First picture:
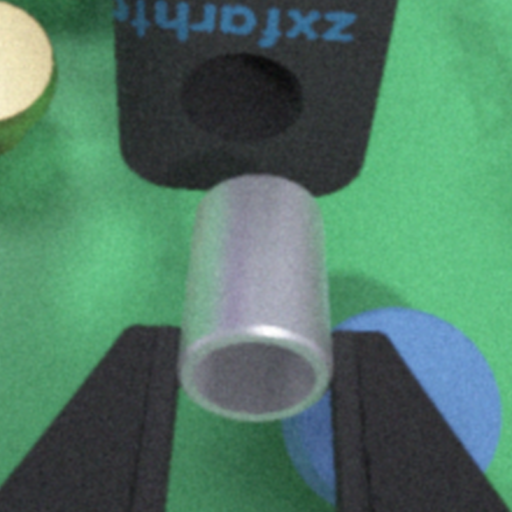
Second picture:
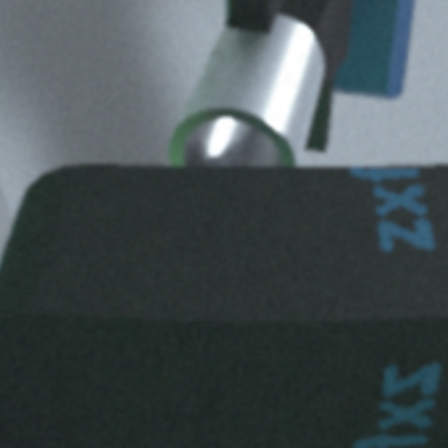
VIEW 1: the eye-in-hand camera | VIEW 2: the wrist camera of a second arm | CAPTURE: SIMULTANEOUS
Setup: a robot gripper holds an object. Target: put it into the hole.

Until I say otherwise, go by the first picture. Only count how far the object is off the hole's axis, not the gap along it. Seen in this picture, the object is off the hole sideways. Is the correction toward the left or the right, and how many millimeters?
Toward the left, 3 mm
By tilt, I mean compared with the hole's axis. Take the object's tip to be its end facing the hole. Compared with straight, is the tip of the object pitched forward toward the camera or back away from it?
The tip is pitched back away from the camera.
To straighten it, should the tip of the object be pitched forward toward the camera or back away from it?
The tip should be pitched forward toward the camera.
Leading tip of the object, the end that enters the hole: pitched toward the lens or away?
Away
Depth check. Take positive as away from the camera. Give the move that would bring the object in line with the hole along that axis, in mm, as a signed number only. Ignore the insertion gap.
-2
